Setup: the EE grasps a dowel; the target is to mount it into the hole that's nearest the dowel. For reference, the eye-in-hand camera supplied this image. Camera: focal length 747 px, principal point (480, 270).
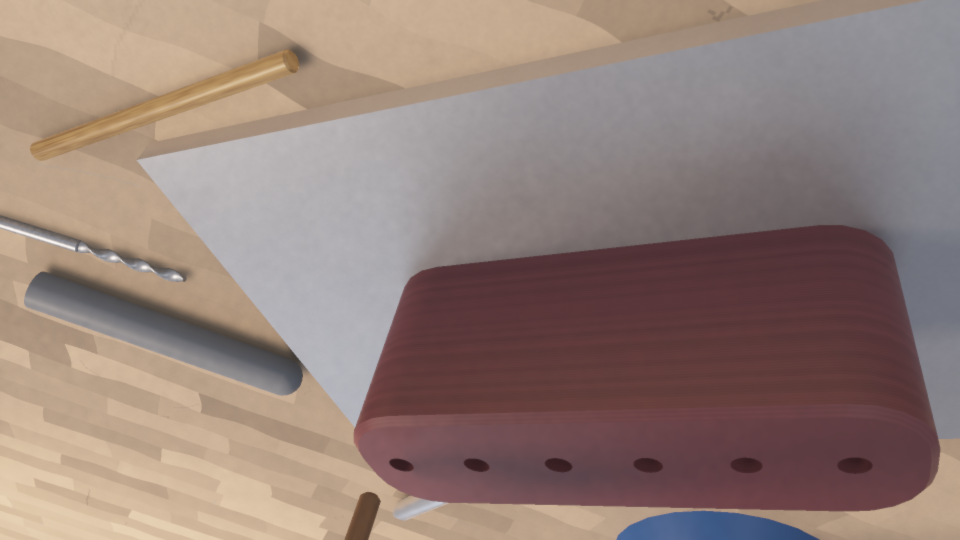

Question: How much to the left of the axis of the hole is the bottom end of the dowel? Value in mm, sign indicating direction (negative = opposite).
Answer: 3.7
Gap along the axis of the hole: 6.6 mm
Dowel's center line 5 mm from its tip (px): (362, 520)
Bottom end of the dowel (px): (371, 495)
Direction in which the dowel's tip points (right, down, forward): [0.22, -0.72, 0.66]
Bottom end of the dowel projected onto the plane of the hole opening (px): (381, 463)
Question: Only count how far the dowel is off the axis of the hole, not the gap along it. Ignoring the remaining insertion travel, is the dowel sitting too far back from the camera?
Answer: Yes.
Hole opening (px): (401, 465)
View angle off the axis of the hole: 64°
